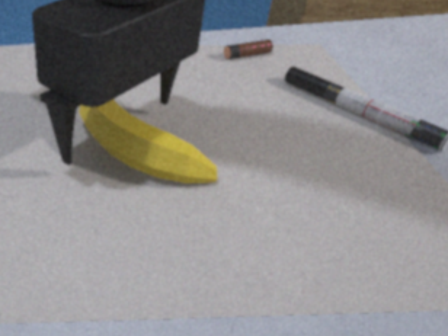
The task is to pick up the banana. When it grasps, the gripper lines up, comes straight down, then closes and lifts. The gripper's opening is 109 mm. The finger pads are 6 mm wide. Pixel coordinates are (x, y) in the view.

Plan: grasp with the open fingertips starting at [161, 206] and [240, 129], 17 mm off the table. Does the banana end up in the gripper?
No.
